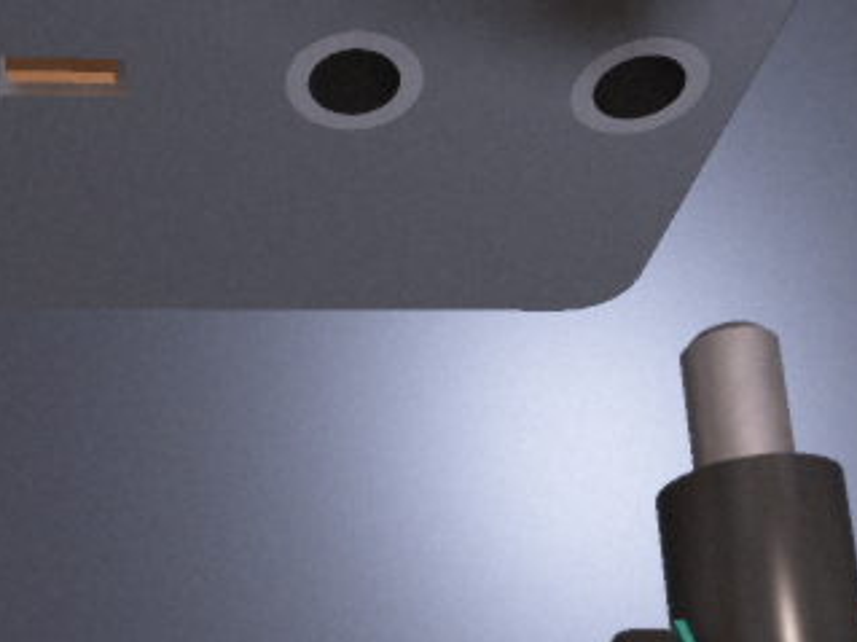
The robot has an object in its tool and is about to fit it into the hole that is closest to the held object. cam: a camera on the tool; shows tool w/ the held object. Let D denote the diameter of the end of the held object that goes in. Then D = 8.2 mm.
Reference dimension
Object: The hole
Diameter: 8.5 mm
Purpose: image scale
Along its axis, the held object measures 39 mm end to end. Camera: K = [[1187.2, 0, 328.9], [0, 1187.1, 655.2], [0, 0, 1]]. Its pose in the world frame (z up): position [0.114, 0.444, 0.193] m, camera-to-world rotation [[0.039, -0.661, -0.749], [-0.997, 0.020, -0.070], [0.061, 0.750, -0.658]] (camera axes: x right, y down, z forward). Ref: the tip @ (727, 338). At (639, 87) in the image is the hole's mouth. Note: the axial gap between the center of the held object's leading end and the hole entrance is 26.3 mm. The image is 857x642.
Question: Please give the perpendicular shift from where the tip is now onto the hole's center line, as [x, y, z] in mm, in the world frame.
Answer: [-0.9, 4.8, -0.5]

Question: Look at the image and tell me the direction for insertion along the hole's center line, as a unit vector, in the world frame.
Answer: [0.45, 0.00, -0.89]
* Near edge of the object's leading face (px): (725, 322)

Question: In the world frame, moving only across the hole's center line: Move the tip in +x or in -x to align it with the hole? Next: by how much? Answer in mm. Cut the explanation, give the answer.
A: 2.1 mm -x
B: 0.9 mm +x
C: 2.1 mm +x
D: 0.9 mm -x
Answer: D
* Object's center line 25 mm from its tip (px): (764, 615)
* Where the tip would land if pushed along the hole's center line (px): (693, 80)
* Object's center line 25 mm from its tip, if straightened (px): (763, 614)
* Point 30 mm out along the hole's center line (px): (673, 382)
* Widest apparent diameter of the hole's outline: 96 px
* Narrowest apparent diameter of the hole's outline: 60 px
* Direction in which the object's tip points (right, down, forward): [-0.04, -0.97, 0.24]
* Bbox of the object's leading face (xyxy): [692, 321, 761, 354]

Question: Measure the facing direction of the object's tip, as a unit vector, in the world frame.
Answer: [0.46, 0.00, -0.89]

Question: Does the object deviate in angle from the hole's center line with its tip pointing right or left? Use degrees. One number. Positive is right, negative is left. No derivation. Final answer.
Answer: 0

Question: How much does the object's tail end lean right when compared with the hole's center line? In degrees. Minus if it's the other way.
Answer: 0
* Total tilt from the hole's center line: 0°
